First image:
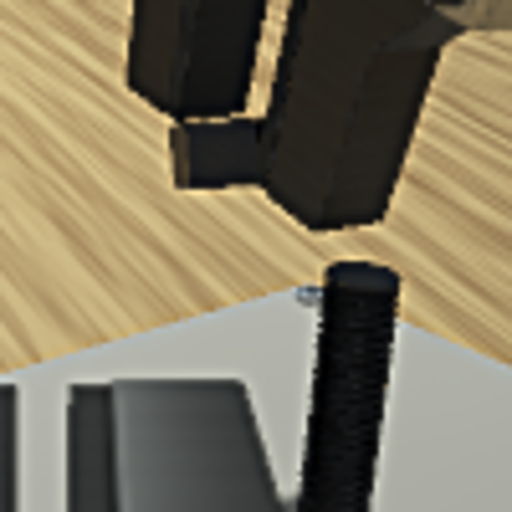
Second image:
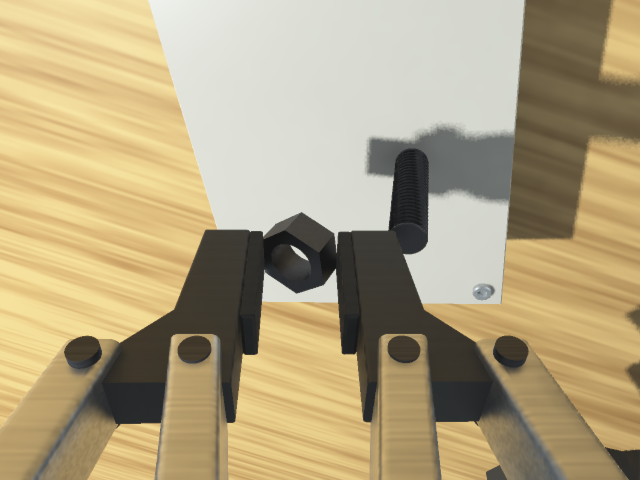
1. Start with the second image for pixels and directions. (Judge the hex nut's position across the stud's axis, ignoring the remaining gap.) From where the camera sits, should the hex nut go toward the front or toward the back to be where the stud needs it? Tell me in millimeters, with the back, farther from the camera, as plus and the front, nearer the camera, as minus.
-2 mm
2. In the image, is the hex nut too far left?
Yes
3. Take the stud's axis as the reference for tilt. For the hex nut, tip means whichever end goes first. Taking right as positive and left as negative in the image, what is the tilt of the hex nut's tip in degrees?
17°
